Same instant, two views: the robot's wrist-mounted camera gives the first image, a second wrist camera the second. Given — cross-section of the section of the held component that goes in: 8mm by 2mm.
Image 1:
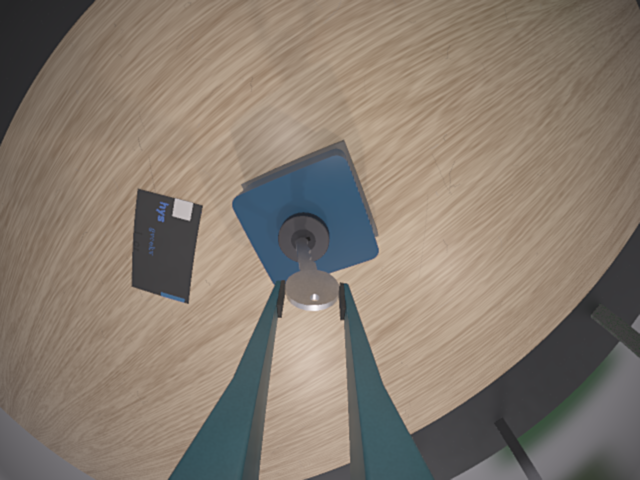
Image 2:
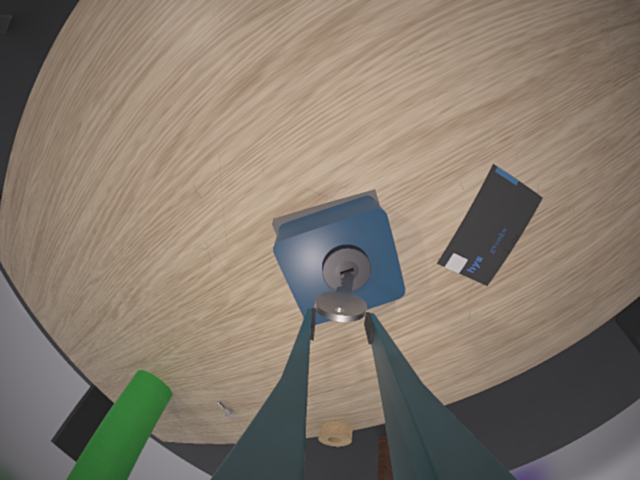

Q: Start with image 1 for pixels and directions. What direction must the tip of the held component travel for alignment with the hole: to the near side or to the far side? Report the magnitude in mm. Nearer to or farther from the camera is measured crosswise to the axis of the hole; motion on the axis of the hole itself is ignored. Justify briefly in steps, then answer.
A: Image 1: leading end at (302, 239), hole at (303, 240)
Image 2: leading end at (347, 273), hole at (347, 271)
Let g be the gap along the axis, d the offset away from image 1's camera, and s the offset to the right in image 1
s ≈ -0.8 mm
In image 1 it looks -0.8 mm out along the axis: 0.43 g + 0.9 d + 0.01 s = -0.8
In image 2 it looks 1.5 mm out along the axis: 0.49 g - 0.74 d - 0.46 s = 1.5
Solving: g = 0.6 mm, d = -1.2 mm
Final answer: Far side, 1.2 mm
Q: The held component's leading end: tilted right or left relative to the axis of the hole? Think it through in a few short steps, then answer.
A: Leading end at (302, 239)
50 mm back along its center line: (315, 302)
If it were straight, that would be at (289, 290)
The difference has a component of 28.1 px right
At about 2.45 px/mm, that's 28.1 / 2.45 = 11.5 mm
Its rear end leans asin(11.5 / 50) = 13° that way, so its leading end points left
Final answer: Left
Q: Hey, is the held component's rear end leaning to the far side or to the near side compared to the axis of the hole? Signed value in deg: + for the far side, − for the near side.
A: 5
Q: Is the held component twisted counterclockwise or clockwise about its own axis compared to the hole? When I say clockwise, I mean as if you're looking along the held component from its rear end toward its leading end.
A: Clockwise
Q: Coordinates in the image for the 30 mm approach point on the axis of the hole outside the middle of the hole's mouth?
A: (296, 267)
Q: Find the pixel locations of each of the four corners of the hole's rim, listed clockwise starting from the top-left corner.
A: (295, 241), (309, 236), (311, 240), (297, 245)
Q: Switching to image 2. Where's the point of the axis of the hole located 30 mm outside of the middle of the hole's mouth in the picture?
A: (353, 300)
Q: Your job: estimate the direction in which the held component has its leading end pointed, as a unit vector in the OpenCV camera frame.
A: [0.17, -0.24, 0.96]
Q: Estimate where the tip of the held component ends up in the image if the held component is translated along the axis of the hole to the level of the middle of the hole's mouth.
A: (347, 273)
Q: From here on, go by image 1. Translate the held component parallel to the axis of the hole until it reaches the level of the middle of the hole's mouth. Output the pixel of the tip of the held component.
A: (302, 238)
